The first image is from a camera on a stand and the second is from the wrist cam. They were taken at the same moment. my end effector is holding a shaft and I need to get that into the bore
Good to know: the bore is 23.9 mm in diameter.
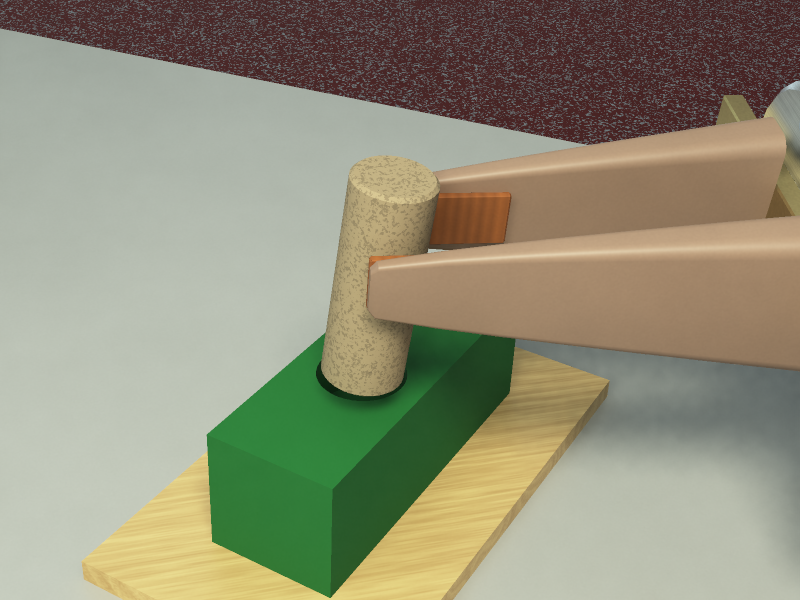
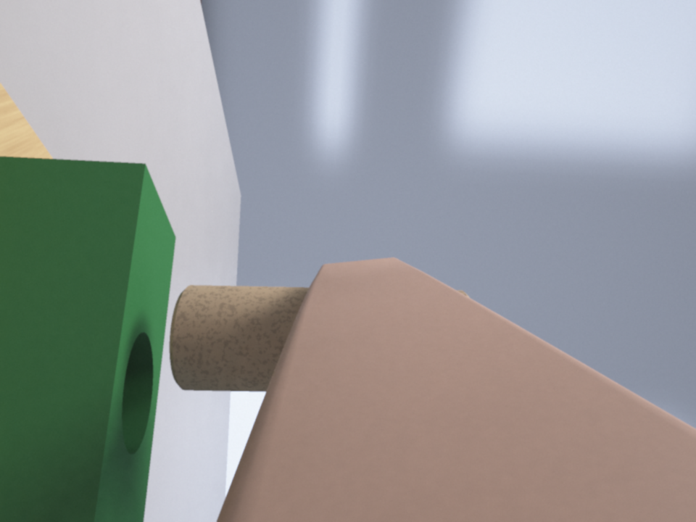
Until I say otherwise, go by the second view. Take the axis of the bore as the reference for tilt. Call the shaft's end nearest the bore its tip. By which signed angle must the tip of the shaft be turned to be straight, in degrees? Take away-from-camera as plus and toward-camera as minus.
-6°

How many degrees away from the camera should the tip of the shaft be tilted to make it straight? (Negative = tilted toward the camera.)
-6°

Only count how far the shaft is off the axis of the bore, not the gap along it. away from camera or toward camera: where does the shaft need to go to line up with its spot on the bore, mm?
away from camera, 4.0 mm

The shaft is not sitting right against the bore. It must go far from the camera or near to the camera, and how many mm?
Far from the camera, by 4.0 mm.

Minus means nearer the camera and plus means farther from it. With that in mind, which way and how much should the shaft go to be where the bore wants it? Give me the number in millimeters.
+4.0 mm

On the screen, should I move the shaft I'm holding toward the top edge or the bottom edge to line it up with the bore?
bottom

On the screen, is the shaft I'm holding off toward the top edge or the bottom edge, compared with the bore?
top

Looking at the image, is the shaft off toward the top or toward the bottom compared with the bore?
It's off toward the top of the image.
